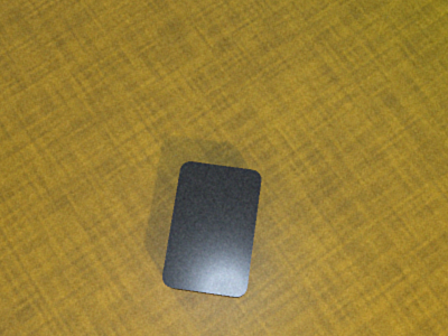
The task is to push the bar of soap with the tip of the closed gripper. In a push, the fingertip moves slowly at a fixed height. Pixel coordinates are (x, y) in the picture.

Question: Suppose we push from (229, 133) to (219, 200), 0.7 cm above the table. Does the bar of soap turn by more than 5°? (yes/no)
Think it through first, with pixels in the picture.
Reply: In the picture, it goes mostly down.
The center of mass is at (213, 230).
The push's line passes through the center of mass.
Pushing down, through the center of mass, slides it with almost no turn.
Answer: no
